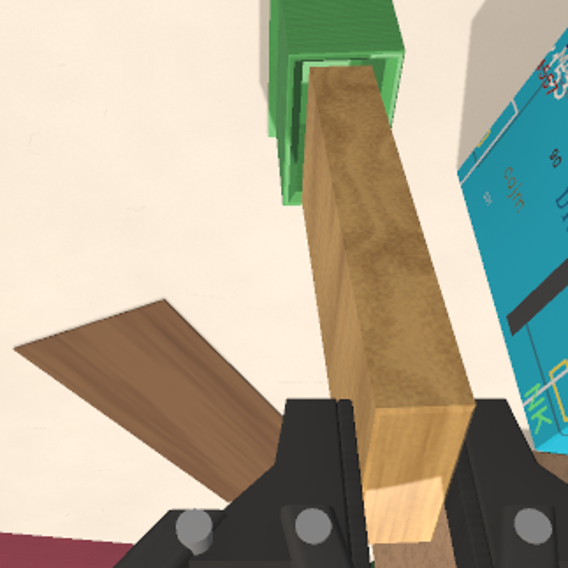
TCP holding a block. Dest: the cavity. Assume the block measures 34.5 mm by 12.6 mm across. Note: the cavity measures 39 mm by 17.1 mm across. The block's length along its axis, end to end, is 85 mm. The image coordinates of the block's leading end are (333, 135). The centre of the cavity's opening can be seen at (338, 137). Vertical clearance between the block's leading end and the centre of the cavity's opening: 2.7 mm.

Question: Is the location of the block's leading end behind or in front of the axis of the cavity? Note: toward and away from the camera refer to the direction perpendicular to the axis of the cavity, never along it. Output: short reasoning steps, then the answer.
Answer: Tip at (333, 135), cavity at (338, 137)
Gap along the axis ≈ 2.7 mm
Pushed straight in, it lands at (332, 127)
Its miss has a component of 10.8 px toward the viewer
Scale that way ≈ 3.3 px/mm
Offset = 10.8 / 3.3 = 3.3 mm
Final answer: In front
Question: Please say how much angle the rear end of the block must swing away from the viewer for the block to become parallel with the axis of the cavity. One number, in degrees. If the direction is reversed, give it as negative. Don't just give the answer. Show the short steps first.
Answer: Tip at (333, 135)
50 mm back along its center line: (369, 301)
If it were straight, that would be at (364, 329)
The difference has a component of 23.7 px toward the viewer
At about 3.13 px/mm, that's 23.7 / 3.13 = 7.6 mm
Its rear end leans asin(7.6 / 50) = 9° that way, so its tip points away from the viewer
Final answer: 9
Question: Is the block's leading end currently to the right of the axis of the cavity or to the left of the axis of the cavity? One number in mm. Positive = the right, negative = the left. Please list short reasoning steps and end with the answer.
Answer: Tip at (333, 135), cavity at (338, 137)
Gap along the axis ≈ 2.7 mm
Pushed straight in, it lands at (332, 127)
Its miss has a component of 4.0 px to the left
Scale that way ≈ 4.57 px/mm
Offset = 4.0 / 4.57 = 0.9 mm
Final answer: -0.9
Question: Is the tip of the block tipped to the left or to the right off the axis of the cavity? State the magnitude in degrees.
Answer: 2° left
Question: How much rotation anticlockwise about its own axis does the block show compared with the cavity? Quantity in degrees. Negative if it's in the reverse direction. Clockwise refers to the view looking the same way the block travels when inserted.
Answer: -1
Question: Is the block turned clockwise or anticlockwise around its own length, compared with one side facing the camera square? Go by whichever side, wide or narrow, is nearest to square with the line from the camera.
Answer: Clockwise
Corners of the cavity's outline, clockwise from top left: (303, 68), (387, 65), (367, 195), (296, 197)
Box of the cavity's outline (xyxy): [296, 65, 387, 197]
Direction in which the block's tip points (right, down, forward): [-0.04, -0.68, 0.73]
